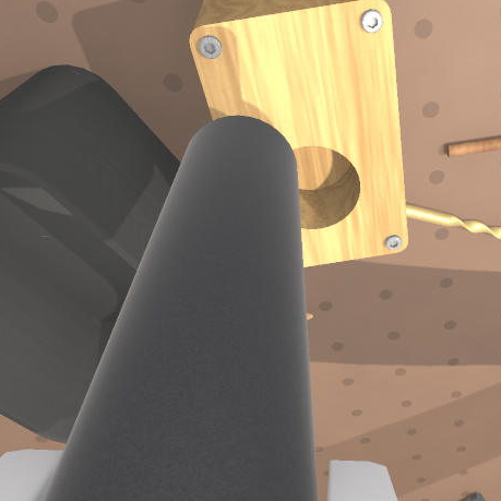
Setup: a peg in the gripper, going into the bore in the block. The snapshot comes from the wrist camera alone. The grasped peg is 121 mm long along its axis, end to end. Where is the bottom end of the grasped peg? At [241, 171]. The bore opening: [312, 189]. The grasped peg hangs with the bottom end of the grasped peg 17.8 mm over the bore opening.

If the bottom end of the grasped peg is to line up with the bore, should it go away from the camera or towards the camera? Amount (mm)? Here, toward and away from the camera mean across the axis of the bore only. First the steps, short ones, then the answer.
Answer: Tip at [241, 171], bore at [312, 189]
Gap along the axis ≈ 17.8 mm
Pushed straight in, it lands at [245, 142]
Its miss has a component of 45.2 px towards the camera
Scale that way ≈ 2.79 px/mm
Offset = 45.2 / 2.79 = 16.2 mm
So: away, 16.2 mm
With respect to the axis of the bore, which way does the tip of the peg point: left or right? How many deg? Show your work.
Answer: Tip at [241, 171]
50 mm back along its center line: [227, 261]
If it were straight, that would be at [228, 286]
The difference has a component of 0.5 px right
At about 4.79 px/mm, that's 0.5 / 4.79 = 0.1 mm
Its back end leans asin(0.1 / 50) = 0° that way
So: 0°
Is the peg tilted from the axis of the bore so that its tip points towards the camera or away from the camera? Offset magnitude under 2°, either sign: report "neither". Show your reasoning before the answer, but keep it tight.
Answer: If it were straight, the peg would be seen about 30° from end-on
It's seen about 22° from end-on
Its back end leans 30 - 22 = 8° towards the camera, so its tip points away from the camera
So: away
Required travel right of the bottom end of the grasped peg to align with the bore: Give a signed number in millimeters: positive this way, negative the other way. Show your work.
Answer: Tip at [241, 171], bore at [312, 189]
Gap along the axis ≈ 17.8 mm
Pushed straight in, it lands at [245, 142]
Its miss has a component of 68.2 px left
Scale that way ≈ 3.16 px/mm
Offset = 68.2 / 3.16 = 21.6 mm
So: 21.6
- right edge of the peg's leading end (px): [297, 173]
